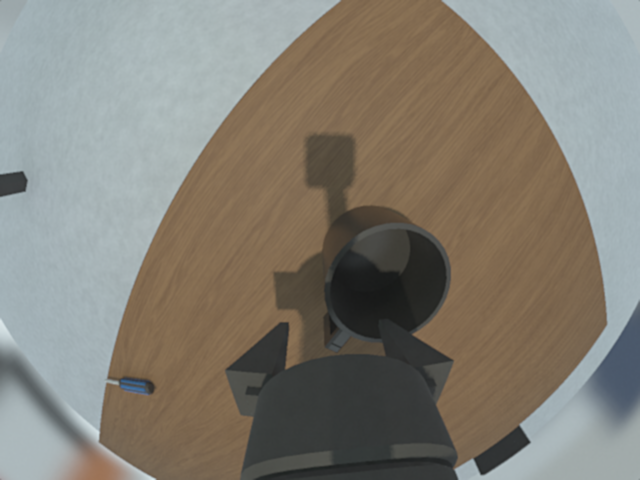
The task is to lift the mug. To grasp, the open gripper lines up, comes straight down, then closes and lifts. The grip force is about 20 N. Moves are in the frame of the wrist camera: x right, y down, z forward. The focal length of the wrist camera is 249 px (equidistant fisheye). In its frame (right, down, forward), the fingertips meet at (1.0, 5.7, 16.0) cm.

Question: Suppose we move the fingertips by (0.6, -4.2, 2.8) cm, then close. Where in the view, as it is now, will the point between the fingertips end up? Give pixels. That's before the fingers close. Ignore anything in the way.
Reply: (341, 260)

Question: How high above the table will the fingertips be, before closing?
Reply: 3.8 cm

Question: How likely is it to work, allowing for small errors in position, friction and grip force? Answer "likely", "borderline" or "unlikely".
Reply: likely

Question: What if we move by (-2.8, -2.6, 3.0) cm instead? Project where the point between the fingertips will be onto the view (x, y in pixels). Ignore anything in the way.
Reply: (296, 279)

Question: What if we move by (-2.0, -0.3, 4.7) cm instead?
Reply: (307, 304)
